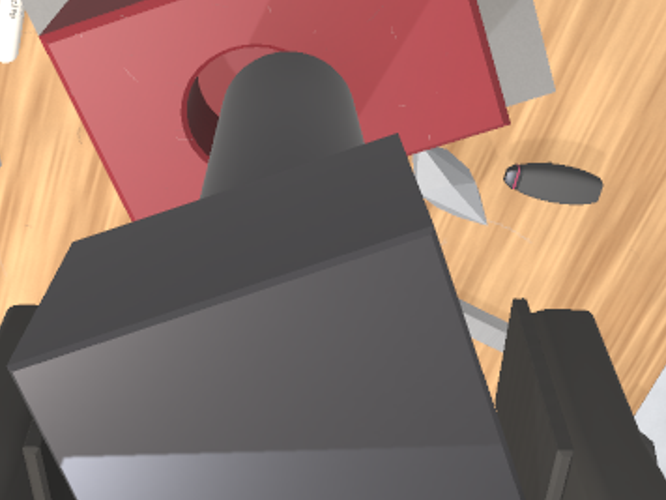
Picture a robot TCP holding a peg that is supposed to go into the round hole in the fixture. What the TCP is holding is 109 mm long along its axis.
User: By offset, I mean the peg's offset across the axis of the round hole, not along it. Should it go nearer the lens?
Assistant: No

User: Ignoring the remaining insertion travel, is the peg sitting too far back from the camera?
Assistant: No.

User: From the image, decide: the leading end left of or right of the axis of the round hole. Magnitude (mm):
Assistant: Right, 6.8 mm

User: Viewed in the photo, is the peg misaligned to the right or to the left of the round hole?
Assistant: Right

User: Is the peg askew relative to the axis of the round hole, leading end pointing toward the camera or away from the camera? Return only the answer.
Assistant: Away

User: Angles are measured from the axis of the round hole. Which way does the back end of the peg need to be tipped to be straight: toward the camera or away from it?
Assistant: The back end needs to be tipped away from the camera.
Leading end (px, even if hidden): (288, 113)
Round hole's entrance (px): (257, 115)
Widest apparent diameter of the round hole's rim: 142 px
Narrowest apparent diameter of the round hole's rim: 127 px
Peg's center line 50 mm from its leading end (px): (289, 209)
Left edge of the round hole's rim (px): (186, 110)
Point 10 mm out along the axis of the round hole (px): (255, 136)
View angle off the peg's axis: 18°
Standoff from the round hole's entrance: 1.8 mm
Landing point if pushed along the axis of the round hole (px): (288, 109)
